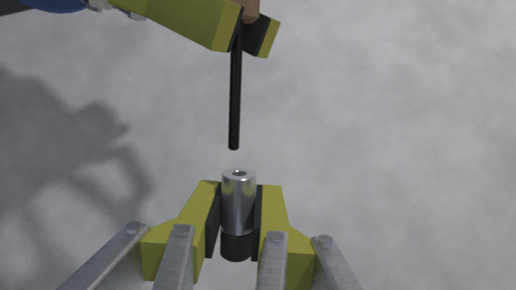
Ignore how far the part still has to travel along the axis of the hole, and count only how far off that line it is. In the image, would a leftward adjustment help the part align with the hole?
No
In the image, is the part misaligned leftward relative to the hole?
Yes
